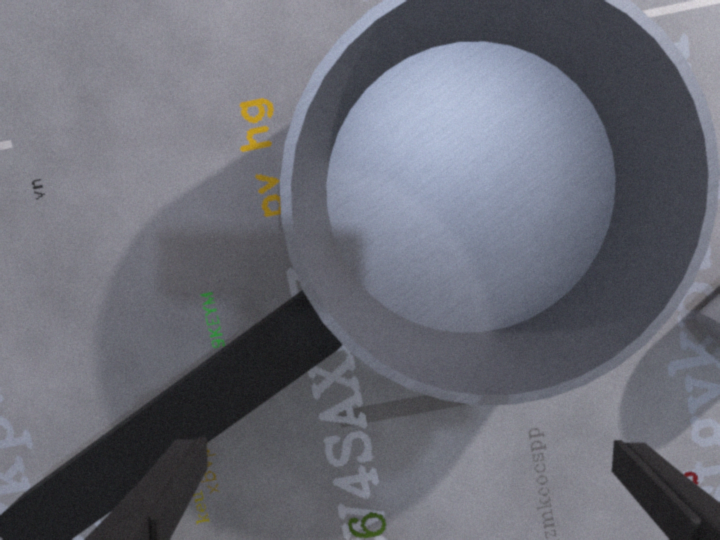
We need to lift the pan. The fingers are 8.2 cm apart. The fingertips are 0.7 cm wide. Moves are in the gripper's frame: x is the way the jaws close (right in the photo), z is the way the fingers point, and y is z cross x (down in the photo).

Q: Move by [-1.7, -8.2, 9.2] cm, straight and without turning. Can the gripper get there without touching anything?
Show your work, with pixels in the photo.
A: Path of the gripper's tip: [409, 453] to [341, 97]
Height above the table: 12.9 cm to 3.7 cm
Nothing is in the way.
Answer: Yes

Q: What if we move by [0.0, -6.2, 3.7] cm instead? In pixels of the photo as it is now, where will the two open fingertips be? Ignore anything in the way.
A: [237, 149] and [567, 151]

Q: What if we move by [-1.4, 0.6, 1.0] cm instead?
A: [157, 454] and [527, 456]
